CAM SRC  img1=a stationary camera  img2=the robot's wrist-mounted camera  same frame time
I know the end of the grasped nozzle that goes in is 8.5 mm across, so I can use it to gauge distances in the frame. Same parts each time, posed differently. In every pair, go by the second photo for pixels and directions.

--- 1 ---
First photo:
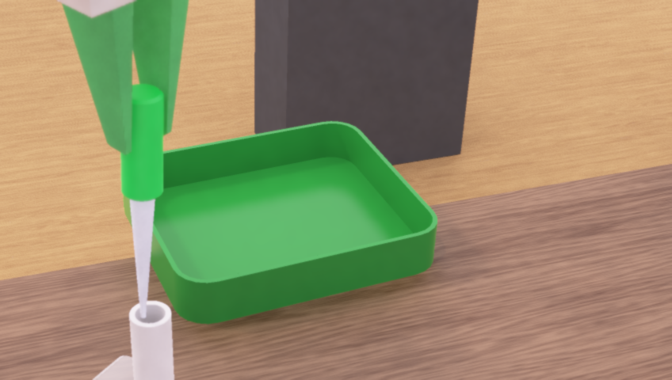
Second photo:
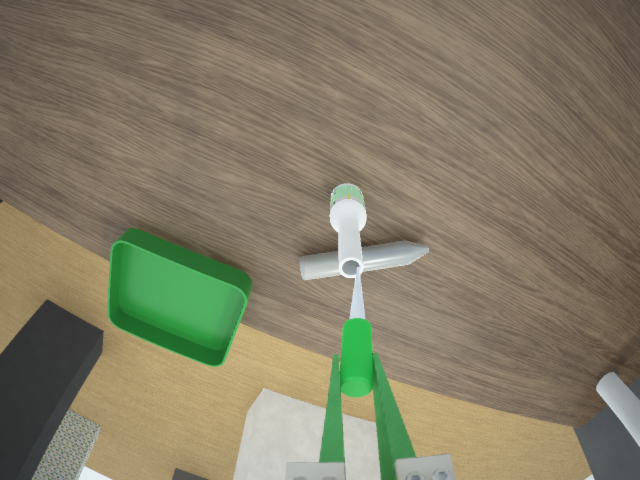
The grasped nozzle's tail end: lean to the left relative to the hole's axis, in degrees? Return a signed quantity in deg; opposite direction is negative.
3
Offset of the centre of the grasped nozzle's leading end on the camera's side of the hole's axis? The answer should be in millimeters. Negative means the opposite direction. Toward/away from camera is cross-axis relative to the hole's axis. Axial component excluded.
0.6
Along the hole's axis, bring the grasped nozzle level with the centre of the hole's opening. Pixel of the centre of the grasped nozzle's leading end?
(357, 266)

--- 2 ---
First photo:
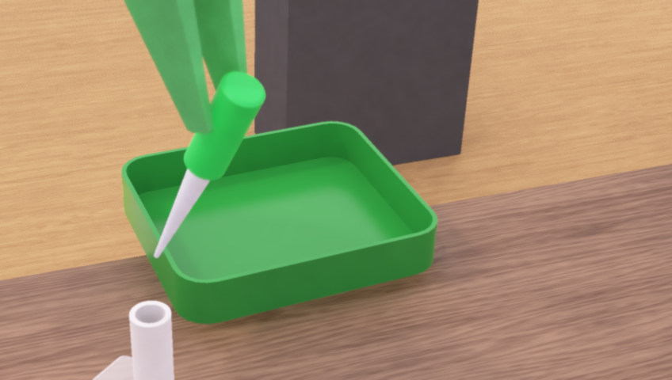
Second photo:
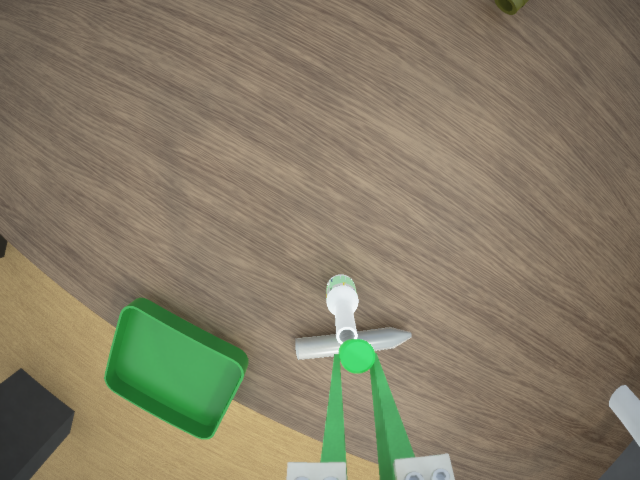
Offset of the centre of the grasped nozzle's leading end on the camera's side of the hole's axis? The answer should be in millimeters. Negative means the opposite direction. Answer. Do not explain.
3.7
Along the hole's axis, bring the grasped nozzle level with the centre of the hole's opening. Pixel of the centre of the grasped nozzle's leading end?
(345, 331)

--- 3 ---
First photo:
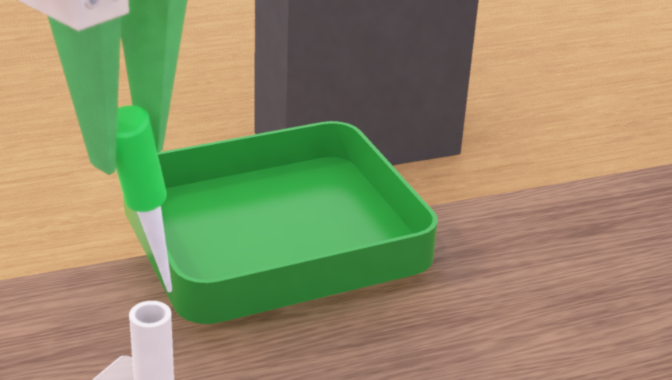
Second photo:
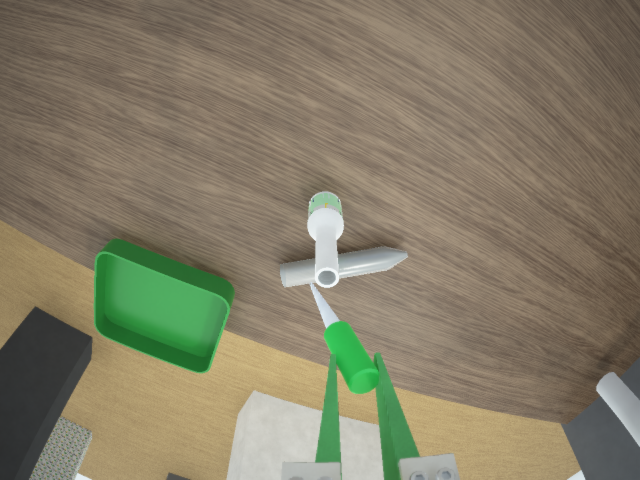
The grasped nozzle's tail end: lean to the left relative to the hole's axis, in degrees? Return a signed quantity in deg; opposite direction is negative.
-15
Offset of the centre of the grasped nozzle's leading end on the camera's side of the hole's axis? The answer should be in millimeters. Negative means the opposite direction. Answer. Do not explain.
-0.5
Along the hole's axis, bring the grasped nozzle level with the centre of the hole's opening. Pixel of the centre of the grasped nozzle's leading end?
(311, 278)

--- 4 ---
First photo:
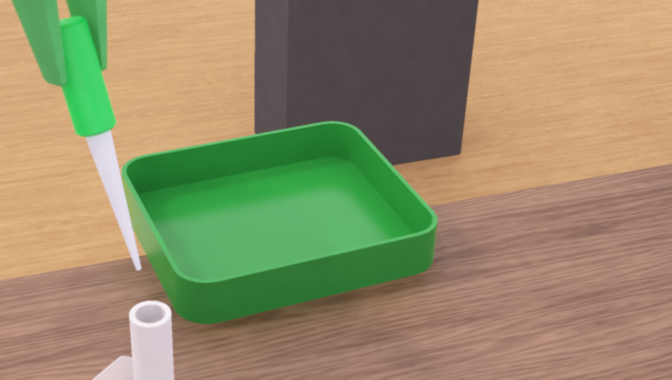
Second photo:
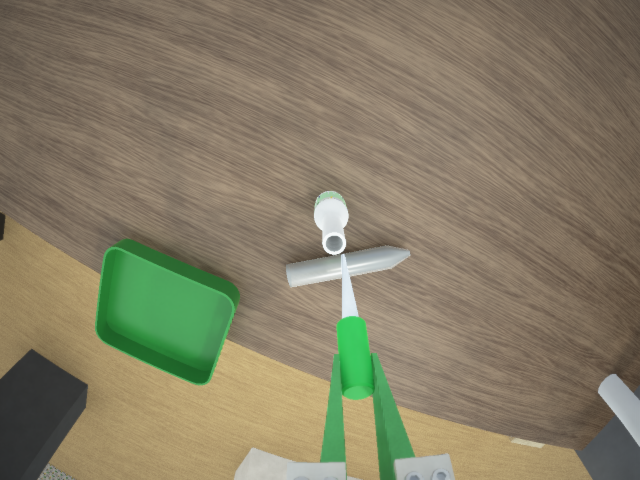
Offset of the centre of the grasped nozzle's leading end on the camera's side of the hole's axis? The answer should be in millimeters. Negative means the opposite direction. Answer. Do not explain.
0.0
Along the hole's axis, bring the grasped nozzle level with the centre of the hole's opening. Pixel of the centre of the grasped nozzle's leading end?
(341, 242)

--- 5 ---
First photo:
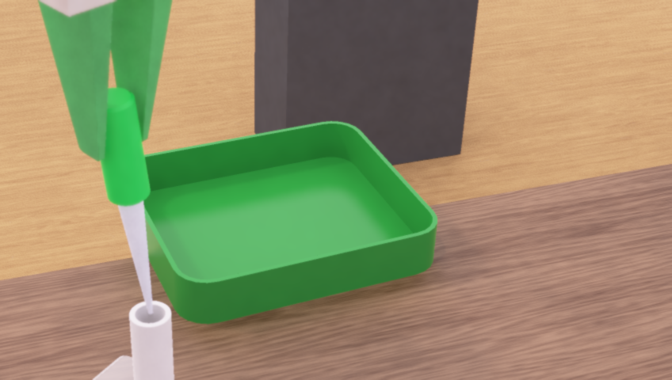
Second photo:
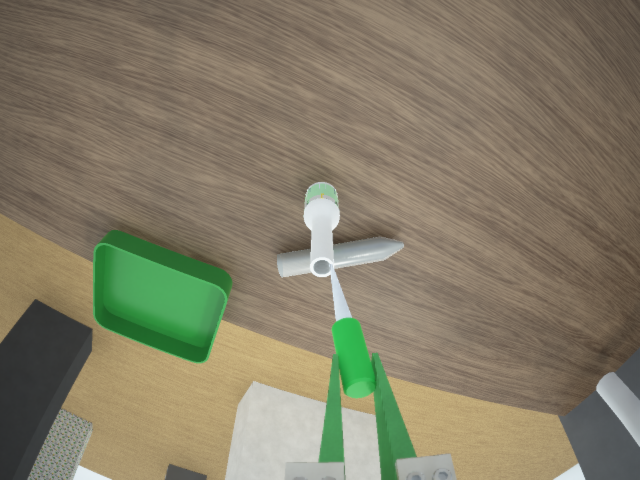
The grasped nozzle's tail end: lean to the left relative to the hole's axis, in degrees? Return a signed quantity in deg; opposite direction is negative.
-6
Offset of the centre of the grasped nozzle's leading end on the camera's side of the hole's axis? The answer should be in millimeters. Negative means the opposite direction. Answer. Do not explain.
6.8
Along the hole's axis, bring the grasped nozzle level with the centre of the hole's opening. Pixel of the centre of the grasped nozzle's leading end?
(330, 257)
